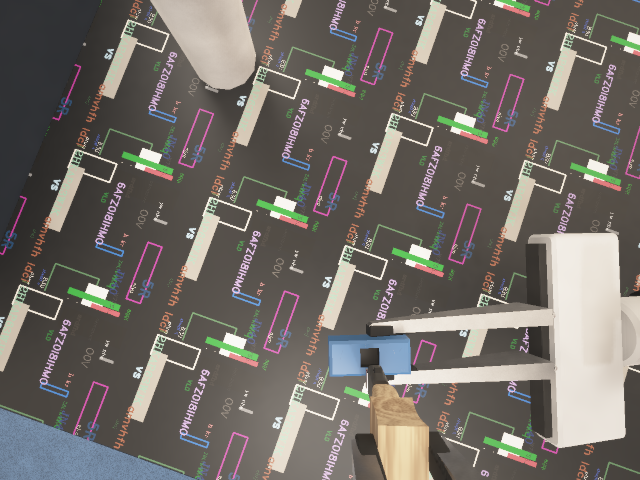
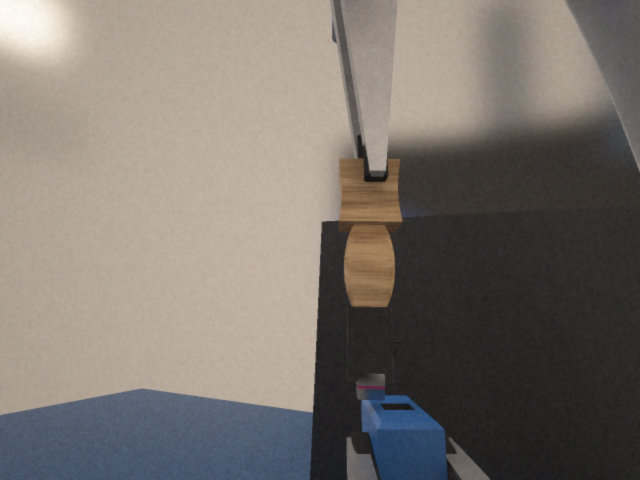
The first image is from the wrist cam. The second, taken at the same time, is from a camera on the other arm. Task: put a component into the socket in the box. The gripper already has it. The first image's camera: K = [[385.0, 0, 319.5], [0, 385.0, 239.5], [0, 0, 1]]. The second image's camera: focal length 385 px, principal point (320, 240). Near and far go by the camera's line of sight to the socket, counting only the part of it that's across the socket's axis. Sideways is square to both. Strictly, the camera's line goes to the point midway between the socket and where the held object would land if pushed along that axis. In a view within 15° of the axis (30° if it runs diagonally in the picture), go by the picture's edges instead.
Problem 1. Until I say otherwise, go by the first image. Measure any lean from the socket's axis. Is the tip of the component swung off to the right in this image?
Yes.
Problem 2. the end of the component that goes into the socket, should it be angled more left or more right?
left
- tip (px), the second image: (370, 398)
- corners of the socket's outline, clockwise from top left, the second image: (379, 403), (408, 403), (415, 410), (384, 410)
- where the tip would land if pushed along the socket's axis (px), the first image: (373, 375)
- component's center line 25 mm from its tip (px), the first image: (379, 392)
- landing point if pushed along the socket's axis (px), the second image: (370, 407)
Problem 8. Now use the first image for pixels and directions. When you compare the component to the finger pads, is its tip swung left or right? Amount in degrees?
right, 3°
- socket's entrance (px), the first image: (369, 357)
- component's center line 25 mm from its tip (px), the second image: (369, 327)
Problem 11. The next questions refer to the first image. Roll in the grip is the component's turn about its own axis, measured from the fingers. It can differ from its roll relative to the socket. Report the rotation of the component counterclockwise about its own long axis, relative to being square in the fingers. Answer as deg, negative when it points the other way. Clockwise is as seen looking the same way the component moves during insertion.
-2
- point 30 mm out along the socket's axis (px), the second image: (393, 322)
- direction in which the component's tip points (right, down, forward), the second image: [-0.02, 0.97, -0.25]
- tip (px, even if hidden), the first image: (373, 377)
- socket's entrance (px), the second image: (397, 406)
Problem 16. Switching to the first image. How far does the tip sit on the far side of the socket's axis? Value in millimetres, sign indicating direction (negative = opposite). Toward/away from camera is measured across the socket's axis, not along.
10
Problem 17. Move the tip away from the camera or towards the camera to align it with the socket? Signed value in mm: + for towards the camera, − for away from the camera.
10
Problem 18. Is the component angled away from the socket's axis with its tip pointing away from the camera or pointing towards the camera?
away
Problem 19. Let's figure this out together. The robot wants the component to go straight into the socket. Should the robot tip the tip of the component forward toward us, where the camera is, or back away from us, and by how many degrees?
Forward toward us, 2 degrees.
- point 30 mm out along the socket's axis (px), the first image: (378, 375)
